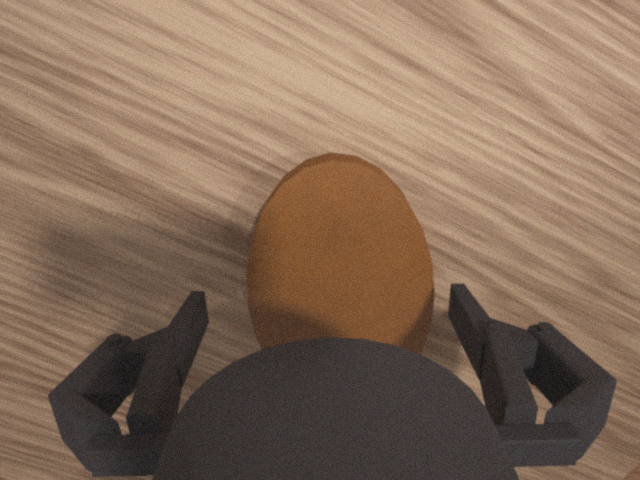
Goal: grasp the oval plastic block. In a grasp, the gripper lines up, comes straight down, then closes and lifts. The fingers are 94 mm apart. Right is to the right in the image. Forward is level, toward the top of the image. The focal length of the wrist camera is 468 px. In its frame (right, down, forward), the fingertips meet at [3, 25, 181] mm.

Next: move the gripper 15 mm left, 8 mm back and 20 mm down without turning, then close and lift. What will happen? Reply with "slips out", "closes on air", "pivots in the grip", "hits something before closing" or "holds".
hits something before closing

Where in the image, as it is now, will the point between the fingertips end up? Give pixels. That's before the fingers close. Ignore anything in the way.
[292, 296]

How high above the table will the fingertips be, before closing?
7 mm
